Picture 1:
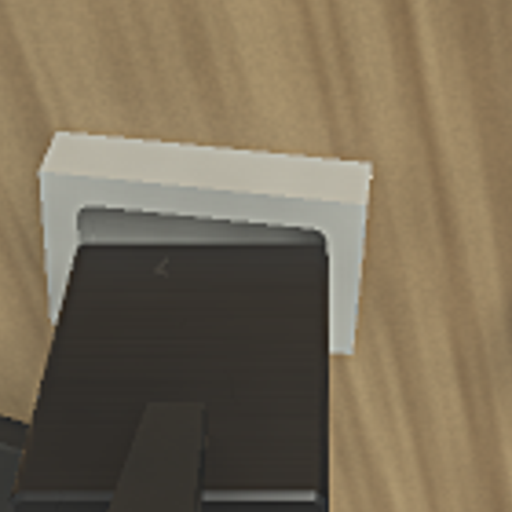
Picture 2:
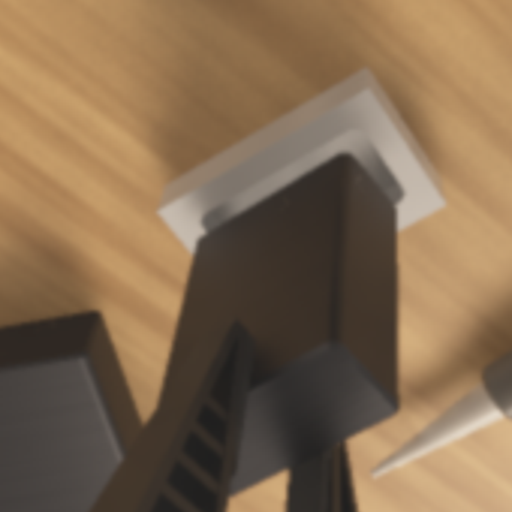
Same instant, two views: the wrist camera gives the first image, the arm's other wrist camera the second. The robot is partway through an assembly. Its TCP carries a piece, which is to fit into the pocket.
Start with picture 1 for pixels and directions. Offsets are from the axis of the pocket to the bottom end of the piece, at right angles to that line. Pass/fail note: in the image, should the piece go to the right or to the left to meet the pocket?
To the left
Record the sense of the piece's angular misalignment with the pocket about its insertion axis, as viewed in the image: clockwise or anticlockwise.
anticlockwise
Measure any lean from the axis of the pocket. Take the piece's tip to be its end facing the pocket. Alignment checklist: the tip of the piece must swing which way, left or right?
right
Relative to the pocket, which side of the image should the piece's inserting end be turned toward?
Right
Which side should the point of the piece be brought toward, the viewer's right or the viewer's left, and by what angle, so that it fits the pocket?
The viewer's right, 4°
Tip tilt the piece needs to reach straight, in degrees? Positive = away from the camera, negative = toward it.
-5°
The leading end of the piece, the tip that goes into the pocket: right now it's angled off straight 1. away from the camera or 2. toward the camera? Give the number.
1
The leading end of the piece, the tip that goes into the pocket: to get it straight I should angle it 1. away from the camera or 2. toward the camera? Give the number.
2
